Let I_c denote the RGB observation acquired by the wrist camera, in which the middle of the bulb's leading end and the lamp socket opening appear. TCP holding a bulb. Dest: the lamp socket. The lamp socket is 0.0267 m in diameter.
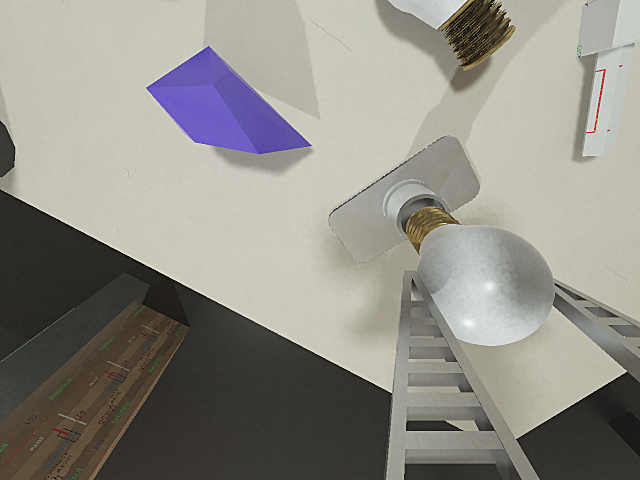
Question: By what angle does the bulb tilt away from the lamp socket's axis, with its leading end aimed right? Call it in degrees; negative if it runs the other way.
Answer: -1
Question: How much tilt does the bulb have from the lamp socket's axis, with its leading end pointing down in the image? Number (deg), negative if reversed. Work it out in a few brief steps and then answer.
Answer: Leading end at [427, 226]
50 mm back along its center line: [470, 276]
If it were straight, that would be at [470, 269]
The difference has a component of 7.1 px down in the image
At about 2.18 px/mm, that's 7.1 / 2.18 = 3.3 mm
Its back end leans asin(3.3 / 50) = 4° that way, so its leading end points up in the image
Final answer: -4
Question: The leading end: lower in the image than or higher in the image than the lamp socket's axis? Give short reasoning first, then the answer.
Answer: Leading end at [427, 226], lamp socket at [423, 219]
Gap along the axis ≈ 7.0 mm
Pushed straight in, it lands at [423, 222]
Its miss has a component of 2.7 px down in the image
Scale that way ≈ 1.58 px/mm
Offset = 2.7 / 1.58 = 1.7 mm
Final answer: Lower
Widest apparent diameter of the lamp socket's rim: 47 px
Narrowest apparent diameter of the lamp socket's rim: 39 px
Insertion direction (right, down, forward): [0.02, -0.40, 0.92]
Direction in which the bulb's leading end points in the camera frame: [0.00, -0.46, 0.89]
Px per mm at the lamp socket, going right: 1.7
